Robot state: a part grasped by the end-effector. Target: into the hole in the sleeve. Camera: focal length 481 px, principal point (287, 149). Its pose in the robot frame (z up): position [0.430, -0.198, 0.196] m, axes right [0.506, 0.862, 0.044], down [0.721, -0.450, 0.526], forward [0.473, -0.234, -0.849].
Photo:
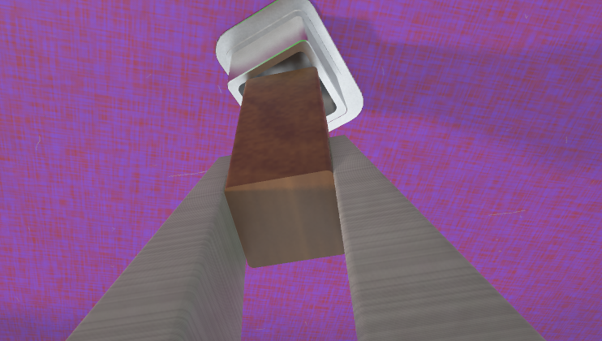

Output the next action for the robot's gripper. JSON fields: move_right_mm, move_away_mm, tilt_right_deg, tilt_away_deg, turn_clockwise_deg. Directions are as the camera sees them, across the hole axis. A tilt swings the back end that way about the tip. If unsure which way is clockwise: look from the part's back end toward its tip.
{"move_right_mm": 0.5, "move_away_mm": -1.8, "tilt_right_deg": 2, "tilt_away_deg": 2, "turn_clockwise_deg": -19}
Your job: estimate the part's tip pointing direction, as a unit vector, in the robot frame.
[0.05, 0.02, -1.00]
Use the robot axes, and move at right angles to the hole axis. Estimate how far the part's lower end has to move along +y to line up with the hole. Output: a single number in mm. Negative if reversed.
1.2
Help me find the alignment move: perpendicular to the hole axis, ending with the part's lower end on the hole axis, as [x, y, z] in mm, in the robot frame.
[-1.4, 1.2, 0.0]
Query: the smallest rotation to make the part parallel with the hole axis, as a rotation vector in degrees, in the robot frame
[-1, 3, 0]
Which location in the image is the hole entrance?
(288, 98)
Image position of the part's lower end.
(287, 105)
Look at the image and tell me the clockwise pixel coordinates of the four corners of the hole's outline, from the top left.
(235, 87), (302, 49), (338, 109), (275, 143)
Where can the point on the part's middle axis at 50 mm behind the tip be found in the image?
(288, 181)
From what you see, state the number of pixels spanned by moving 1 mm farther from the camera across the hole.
2.4
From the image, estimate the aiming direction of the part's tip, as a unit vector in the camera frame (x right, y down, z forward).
[0.00, -0.50, 0.86]
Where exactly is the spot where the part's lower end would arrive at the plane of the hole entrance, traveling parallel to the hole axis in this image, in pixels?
(287, 103)
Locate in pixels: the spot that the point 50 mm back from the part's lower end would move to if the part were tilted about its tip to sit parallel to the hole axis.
(295, 184)
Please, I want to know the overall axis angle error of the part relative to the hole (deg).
3 degrees
